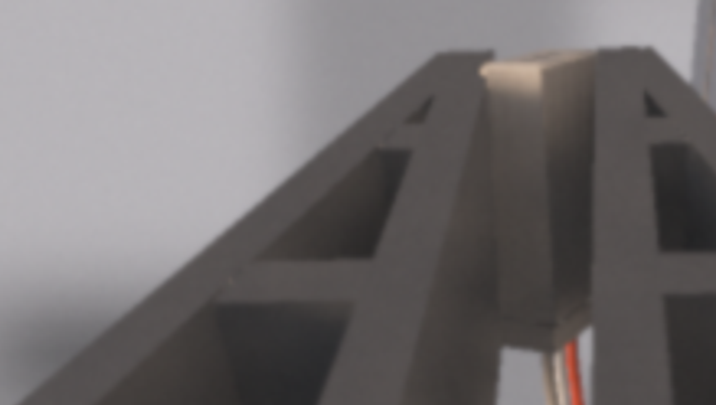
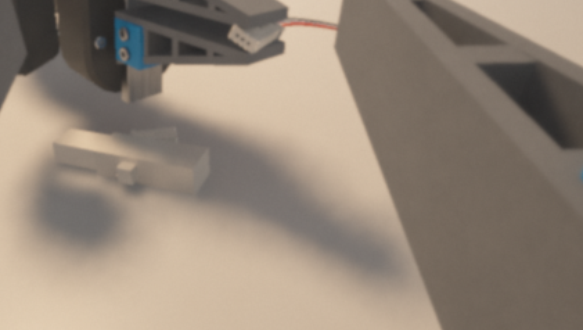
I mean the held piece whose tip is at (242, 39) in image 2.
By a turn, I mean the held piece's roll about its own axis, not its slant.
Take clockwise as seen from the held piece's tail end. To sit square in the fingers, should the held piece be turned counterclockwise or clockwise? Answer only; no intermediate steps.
Clockwise
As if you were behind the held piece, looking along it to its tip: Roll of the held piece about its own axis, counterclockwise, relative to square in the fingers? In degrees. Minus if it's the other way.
25
